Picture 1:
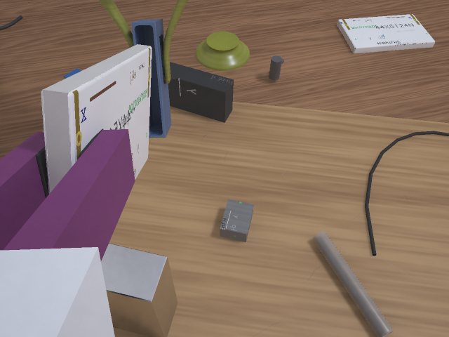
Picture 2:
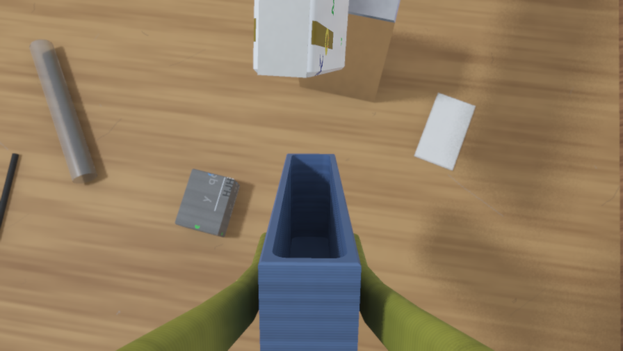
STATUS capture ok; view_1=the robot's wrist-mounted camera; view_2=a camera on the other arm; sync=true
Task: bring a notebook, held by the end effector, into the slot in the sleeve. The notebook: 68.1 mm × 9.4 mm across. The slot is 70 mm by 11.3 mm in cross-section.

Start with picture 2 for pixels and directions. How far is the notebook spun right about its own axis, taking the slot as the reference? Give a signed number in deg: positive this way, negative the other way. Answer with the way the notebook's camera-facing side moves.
-8
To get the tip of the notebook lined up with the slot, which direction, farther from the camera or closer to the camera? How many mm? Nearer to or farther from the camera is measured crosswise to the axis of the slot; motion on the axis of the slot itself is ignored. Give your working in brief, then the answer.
Picture 2: tip at [312, 71], slot at [310, 188]
Picture 1: tip at [142, 105], slot at [149, 83]
Let g be the gap along the axis, d the offset away from picture 2's camera, and s the offset to the right in picture 2
s ≈ 0.3 mm
In picture 2 it looks 26.2 mm out along the axis: 0.96 g + 0.29 d = 26.2
In picture 1 it looks 5.1 mm across the axis (right is positive): 0.71 d - 0.7 s = 5.1
Solving: g = 25.0 mm, d = 7.5 mm
=> 7.5 mm closer
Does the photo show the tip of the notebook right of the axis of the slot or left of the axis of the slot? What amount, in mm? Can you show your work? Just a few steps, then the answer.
Tip at [312, 71], slot at [310, 188]
Gap along the axis ≈ 25.1 mm
Pushed straight in, it lands at [311, 179]
Its miss has a component of 1.1 px right
Scale that way ≈ 4.34 px/mm
Offset = 1.1 / 4.34 = 0.3 mm
=> 0.3 mm right
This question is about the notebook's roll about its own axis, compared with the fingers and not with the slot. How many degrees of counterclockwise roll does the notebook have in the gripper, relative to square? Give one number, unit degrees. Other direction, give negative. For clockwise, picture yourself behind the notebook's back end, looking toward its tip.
-8
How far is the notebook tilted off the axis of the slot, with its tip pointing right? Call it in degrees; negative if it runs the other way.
-2
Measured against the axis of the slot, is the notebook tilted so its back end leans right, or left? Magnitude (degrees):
2° right
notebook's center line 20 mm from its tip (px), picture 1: [133, 114]
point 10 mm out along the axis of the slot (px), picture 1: [146, 86]
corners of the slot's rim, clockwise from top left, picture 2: [291, 154], [329, 154], [348, 258], [270, 257]
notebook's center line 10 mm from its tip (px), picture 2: [315, 23]
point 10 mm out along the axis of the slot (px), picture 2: [310, 144]
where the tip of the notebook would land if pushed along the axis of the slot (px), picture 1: [150, 95]
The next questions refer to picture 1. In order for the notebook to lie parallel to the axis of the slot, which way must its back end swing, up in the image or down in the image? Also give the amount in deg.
0°
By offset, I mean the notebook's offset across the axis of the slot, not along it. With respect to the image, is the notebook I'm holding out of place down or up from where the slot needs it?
down
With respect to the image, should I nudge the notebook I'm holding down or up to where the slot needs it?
up
